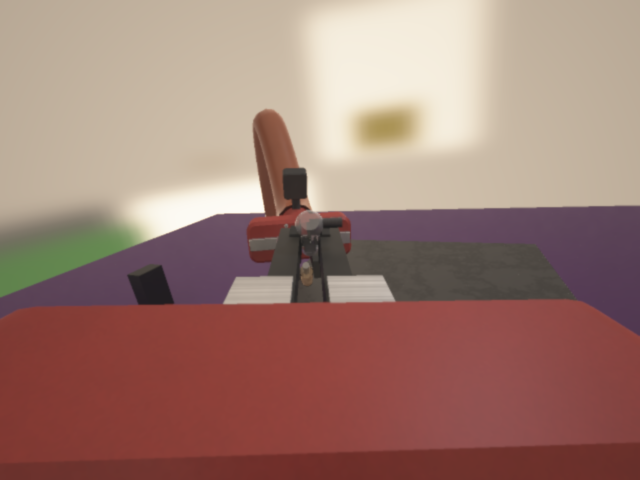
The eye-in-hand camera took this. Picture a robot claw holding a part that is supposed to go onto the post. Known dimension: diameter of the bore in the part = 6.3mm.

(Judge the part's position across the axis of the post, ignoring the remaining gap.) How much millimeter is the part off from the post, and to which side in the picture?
3.4 mm to the right
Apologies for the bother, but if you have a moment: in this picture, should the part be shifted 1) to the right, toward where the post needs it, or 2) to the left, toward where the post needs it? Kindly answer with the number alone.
2
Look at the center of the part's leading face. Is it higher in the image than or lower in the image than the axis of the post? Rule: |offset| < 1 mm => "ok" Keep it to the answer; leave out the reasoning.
ok
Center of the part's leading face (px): x=309, y=248
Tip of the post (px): x=305, y=265
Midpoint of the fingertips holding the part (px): x=309, y=239
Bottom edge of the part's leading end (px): x=309, y=256
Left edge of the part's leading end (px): x=301, y=248
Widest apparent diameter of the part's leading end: 16 px
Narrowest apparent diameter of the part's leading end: 15 px
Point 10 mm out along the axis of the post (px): x=305, y=263
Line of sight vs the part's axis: 14 degrees
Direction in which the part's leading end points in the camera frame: [-0.03, 0.27, 0.96]
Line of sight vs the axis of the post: 10 degrees
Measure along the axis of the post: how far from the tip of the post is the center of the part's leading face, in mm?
Hard to tell when looking along the axis: probably 45 to 71 mm. A side view would help.
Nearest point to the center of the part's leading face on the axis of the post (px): x=304, y=248
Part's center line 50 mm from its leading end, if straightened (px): x=309, y=224
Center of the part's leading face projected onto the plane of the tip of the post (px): x=309, y=265
